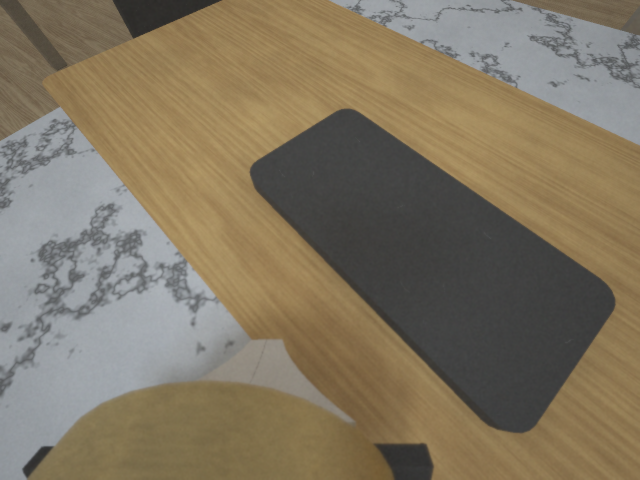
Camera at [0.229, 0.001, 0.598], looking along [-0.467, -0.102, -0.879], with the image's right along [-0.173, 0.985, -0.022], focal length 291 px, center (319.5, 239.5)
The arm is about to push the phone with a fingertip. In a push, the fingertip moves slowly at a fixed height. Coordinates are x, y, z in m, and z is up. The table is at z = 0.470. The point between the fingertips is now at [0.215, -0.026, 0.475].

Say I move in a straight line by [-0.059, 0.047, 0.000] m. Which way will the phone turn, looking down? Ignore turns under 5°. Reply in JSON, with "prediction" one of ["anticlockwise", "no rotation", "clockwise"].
{"prediction": "no rotation"}
